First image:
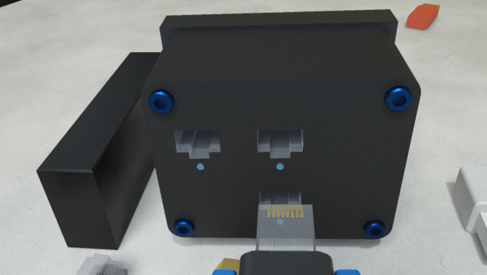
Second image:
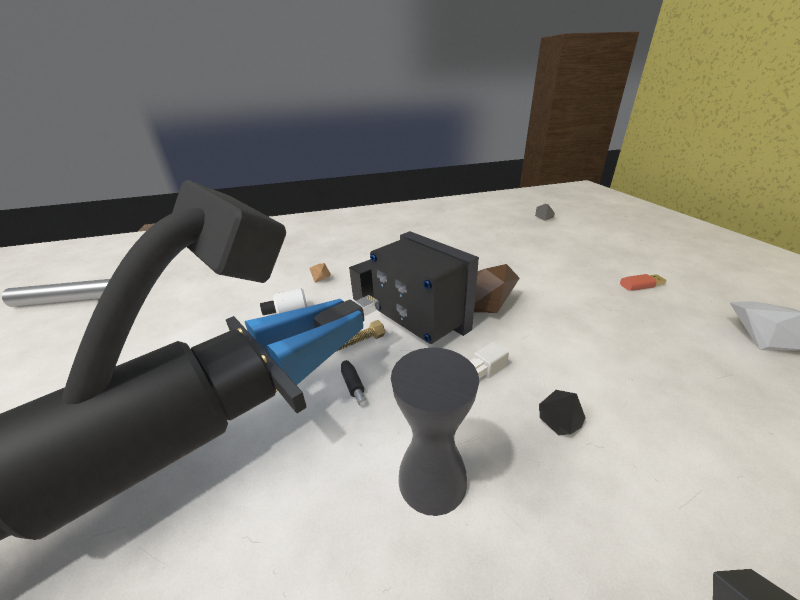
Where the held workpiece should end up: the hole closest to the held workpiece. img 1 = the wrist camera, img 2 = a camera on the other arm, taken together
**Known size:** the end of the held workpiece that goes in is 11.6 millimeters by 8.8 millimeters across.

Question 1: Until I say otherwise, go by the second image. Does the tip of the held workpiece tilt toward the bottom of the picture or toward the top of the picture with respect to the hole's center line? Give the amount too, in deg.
0°
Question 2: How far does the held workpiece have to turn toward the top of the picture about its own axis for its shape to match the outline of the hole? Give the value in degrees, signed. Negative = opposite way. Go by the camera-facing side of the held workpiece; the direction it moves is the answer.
-1
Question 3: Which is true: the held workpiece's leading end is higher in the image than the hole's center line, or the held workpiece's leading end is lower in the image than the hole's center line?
lower
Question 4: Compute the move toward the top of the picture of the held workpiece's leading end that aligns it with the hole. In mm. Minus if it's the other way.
2
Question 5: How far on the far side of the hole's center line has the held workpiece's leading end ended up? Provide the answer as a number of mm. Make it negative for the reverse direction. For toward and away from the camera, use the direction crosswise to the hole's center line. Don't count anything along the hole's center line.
0
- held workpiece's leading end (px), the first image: [285, 214]
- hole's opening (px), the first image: [280, 141]
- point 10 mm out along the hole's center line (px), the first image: [280, 164]
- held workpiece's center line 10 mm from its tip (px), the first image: [285, 249]
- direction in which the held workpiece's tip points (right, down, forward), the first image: [0.07, -0.57, 0.82]
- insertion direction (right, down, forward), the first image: [0.06, -0.57, 0.82]
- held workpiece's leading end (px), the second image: [374, 301]
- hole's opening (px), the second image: [400, 285]
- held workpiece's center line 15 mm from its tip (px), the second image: [357, 310]
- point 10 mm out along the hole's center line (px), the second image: [390, 290]
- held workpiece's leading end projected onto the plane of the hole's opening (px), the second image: [401, 288]
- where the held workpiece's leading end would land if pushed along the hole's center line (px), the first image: [283, 146]
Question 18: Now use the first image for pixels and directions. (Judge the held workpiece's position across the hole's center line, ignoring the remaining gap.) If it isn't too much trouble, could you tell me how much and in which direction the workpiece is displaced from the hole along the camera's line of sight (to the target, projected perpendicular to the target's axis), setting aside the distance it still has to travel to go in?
2 mm away from the camera
